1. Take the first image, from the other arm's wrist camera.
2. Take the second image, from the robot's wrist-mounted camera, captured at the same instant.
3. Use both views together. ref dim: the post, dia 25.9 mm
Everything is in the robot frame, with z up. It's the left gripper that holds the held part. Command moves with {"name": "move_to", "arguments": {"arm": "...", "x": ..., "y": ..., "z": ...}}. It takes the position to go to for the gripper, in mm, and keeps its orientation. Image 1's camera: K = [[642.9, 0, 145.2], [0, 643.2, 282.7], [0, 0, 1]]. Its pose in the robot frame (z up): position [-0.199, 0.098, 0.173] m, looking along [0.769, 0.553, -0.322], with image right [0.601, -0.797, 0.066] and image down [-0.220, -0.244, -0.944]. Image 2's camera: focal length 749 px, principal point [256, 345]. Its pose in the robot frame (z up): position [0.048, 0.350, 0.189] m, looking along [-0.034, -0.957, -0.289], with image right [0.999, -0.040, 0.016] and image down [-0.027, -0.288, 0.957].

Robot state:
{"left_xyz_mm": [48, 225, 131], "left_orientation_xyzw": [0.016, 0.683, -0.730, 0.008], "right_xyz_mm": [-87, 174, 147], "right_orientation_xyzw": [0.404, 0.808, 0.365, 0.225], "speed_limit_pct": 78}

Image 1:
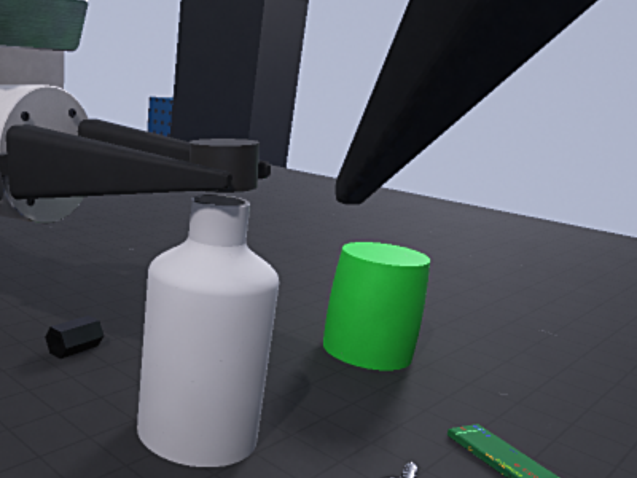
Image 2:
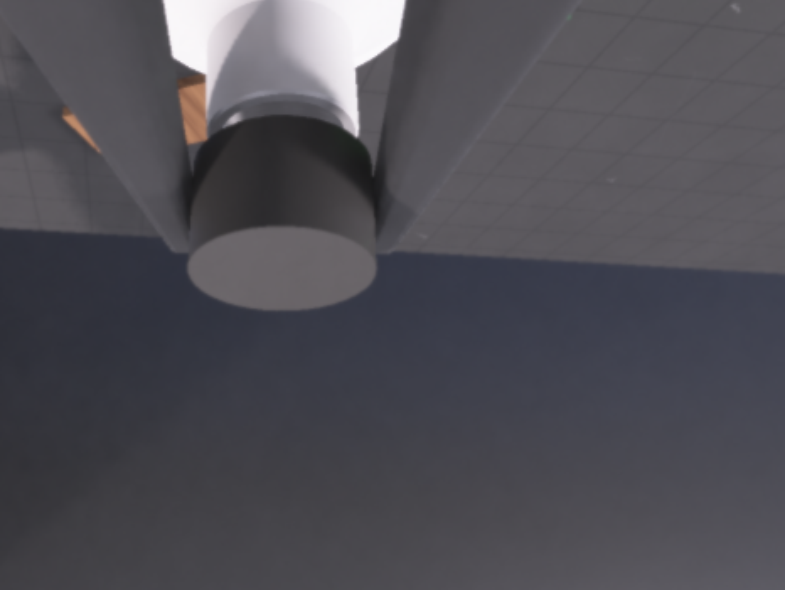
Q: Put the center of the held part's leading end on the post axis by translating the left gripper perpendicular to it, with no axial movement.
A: {"name": "move_to", "arguments": {"arm": "left", "x": 48, "y": 225, "z": 131}}

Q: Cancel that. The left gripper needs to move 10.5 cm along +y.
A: {"name": "move_to", "arguments": {"arm": "left", "x": 48, "y": 330, "z": 131}}
